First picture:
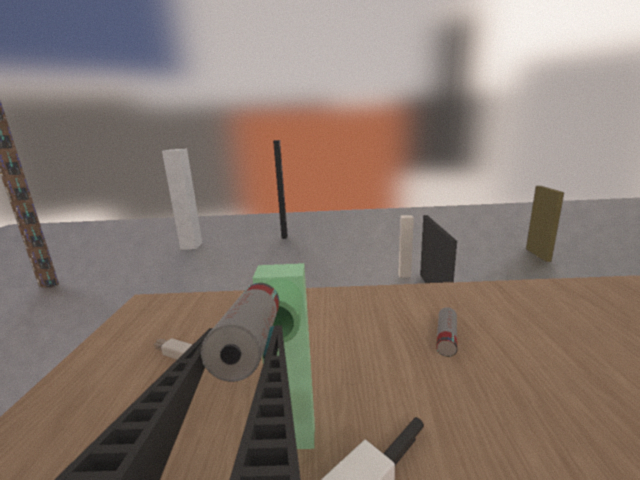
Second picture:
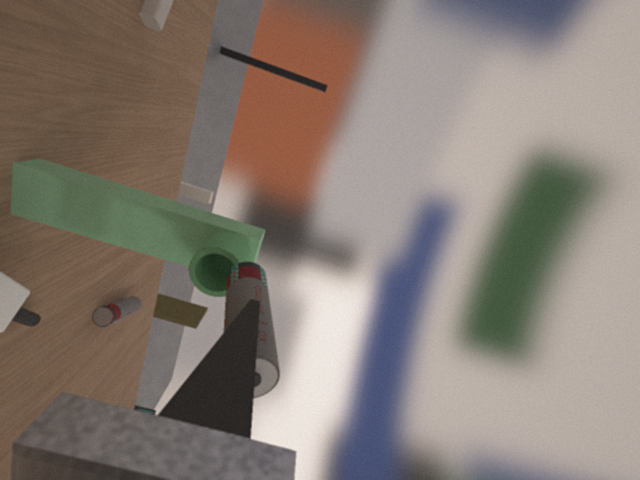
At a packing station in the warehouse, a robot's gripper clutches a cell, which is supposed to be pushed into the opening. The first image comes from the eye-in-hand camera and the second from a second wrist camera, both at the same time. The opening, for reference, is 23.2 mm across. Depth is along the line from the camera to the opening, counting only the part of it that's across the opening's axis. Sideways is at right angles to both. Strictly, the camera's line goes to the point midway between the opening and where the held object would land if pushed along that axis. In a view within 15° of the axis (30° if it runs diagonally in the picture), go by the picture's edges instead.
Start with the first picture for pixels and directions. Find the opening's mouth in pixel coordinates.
x=274, y=322
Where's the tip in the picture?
x=260, y=301
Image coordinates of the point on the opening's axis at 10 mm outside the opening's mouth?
x=272, y=332
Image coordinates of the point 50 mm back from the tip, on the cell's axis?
x=242, y=333
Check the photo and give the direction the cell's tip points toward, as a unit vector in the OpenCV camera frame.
[-0.03, -0.08, 1.00]
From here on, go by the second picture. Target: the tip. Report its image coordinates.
x=246, y=278
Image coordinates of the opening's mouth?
x=215, y=273
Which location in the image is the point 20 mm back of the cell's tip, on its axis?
x=247, y=299
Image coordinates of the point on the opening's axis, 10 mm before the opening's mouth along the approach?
x=210, y=280
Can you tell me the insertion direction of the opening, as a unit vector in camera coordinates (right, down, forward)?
[0.00, -0.32, 0.95]
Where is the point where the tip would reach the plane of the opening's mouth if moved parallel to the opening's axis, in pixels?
x=248, y=273
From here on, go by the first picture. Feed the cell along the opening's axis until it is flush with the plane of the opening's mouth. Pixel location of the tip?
x=262, y=296
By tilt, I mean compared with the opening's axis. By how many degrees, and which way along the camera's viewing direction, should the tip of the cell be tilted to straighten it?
14° toward the camera
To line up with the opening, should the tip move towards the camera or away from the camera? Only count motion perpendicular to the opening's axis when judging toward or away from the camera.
away
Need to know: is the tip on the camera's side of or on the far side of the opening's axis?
camera's side
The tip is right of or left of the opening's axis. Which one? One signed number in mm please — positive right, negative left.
-11
